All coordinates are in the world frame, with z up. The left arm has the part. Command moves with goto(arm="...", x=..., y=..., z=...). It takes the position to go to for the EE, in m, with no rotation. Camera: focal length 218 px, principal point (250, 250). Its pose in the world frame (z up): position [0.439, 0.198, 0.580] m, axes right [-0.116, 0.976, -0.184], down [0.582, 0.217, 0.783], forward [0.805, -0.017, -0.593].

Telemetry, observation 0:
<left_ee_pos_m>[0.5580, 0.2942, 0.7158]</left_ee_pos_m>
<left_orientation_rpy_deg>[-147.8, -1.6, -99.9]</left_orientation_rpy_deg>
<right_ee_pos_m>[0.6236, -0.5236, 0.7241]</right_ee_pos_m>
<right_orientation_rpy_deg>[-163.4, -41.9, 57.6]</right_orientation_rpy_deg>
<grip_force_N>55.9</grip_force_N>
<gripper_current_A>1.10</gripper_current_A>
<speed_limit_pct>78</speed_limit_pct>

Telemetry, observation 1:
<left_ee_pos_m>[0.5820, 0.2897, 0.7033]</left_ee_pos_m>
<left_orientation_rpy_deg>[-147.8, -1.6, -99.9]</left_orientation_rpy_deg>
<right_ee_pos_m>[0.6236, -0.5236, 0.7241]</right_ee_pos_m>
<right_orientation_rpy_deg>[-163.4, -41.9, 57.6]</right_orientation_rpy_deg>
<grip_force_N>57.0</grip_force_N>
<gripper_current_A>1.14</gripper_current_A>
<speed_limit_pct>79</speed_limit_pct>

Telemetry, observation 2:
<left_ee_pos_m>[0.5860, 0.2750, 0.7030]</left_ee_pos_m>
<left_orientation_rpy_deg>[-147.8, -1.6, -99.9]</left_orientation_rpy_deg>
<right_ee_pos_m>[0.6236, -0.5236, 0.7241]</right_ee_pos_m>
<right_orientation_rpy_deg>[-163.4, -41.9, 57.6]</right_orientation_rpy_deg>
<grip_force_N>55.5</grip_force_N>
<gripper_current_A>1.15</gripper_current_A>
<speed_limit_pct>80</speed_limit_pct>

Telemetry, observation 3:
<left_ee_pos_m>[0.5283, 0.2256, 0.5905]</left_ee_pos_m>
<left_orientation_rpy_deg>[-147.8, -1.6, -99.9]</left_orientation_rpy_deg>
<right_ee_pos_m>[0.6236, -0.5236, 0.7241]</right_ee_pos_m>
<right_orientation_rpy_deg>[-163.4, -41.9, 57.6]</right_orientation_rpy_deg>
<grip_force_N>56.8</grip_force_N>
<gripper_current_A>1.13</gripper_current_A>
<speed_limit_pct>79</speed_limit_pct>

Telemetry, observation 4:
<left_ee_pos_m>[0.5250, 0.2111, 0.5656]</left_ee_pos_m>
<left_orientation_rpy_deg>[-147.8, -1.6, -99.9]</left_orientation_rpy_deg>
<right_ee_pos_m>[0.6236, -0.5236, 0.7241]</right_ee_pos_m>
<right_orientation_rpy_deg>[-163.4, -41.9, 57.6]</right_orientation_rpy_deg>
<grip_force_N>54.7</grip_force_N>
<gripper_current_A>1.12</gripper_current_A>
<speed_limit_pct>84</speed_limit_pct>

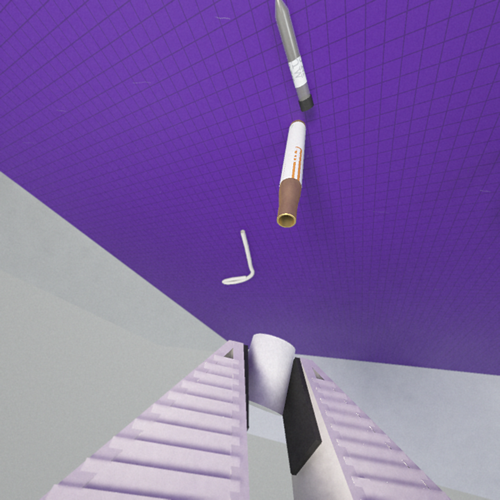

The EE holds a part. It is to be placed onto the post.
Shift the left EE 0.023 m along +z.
goto(arm="left", x=0.5250, y=0.2111, z=0.5886)
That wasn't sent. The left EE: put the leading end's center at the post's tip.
goto(arm="left", x=0.5282, y=0.2108, z=0.4983)
